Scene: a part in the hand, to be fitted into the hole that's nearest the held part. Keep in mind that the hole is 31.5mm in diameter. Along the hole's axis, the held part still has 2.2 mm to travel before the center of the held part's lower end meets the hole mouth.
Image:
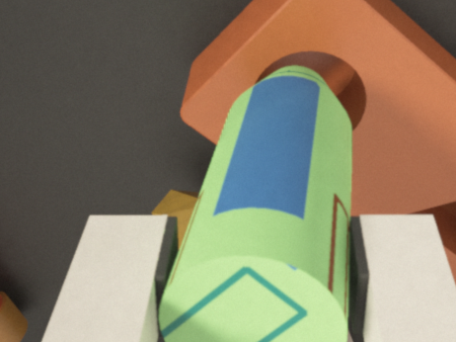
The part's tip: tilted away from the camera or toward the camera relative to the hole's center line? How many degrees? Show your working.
If it were straight, the part would be seen about 32° from end-on
It's seen about 32° from end-on
Its rear end leans 32 - 32 = 0°
Final answer: 0 degrees
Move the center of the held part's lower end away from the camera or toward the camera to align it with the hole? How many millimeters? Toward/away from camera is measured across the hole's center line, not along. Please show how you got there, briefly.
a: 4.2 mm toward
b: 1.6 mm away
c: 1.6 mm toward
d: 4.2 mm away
Tip at (296, 94), hole at (308, 102)
Gap along the axis ≈ 2.2 mm
Pushed straight in, it lands at (296, 89)
Its miss has a component of 13.4 px toward the camera
Scale that way ≈ 3.18 px/mm
Offset = 13.4 / 3.18 = 4.2 mm
Final answer: d
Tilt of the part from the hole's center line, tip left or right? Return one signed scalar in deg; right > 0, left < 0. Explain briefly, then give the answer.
Tip at (296, 94)
50 mm back along its center line: (270, 231)
If it were straight, that would be at (304, 233)
The difference has a component of 33.2 px left
At about 5.21 px/mm, that's 33.2 / 5.21 = 6.4 mm
Its rear end leans asin(6.4 / 50) = 7° that way, so its tip points right
Final answer: 7
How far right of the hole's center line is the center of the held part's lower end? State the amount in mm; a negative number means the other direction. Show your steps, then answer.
Tip at (296, 94), hole at (308, 102)
Gap along the axis ≈ 2.2 mm
Pushed straight in, it lands at (296, 89)
Its miss has a component of 11.9 px left
Scale that way ≈ 3.71 px/mm
Offset = 11.9 / 3.71 = 3.2 mm
Final answer: -3.2
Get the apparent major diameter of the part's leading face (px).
65
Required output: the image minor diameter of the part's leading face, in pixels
55
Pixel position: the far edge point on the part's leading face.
(298, 121)
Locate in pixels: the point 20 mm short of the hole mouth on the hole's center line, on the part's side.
(312, 147)
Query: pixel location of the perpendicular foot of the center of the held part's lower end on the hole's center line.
(309, 107)
